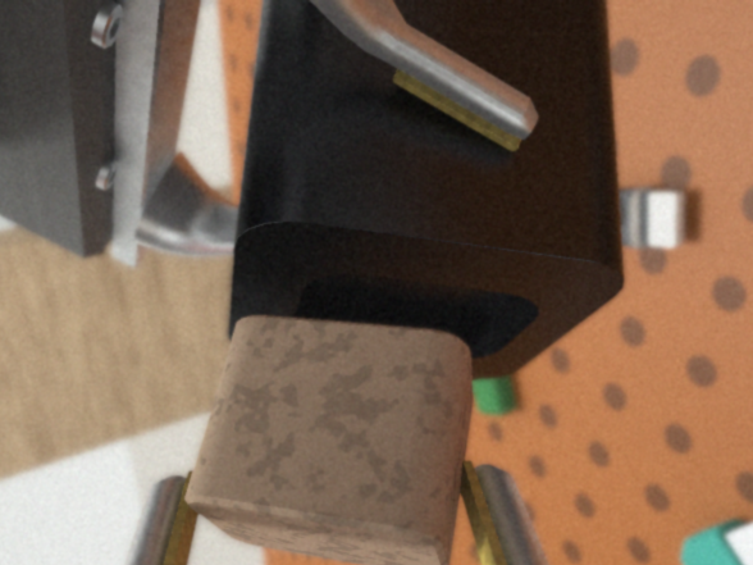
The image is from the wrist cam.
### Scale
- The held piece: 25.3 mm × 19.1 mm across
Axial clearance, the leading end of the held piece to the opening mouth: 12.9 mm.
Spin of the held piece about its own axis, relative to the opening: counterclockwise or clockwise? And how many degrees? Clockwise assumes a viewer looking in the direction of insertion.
counterclockwise, 21.7°
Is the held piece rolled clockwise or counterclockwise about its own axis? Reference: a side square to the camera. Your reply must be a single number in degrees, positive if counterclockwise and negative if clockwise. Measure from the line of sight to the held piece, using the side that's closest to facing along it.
15.0
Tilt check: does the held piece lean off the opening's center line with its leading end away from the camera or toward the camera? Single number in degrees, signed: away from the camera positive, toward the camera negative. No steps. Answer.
6.1
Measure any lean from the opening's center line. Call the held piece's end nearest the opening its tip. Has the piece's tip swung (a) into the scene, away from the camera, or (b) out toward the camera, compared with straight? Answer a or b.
a
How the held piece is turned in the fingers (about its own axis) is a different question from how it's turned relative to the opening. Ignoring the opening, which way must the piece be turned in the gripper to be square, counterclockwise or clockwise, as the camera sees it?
It must be turned clockwise in the gripper.
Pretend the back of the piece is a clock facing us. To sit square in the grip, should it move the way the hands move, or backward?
It should move the way the hands move, 11.3°.
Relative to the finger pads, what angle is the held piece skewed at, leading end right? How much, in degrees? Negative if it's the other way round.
13.9
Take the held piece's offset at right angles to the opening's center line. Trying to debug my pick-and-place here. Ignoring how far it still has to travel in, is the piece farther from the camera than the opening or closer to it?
Closer
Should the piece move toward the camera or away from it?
away
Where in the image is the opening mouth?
[409, 322]
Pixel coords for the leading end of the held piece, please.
[358, 362]
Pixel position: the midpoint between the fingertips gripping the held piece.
[330, 480]
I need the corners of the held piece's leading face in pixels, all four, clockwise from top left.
[233, 312], [464, 332], [470, 406], [278, 385]
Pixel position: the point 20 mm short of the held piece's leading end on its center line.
[321, 537]
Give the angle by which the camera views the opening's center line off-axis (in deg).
67.3°
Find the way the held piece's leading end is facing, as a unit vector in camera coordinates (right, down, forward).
[0.21, -0.90, 0.39]
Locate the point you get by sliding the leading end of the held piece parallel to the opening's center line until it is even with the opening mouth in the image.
[364, 258]
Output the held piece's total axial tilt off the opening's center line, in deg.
10.0°
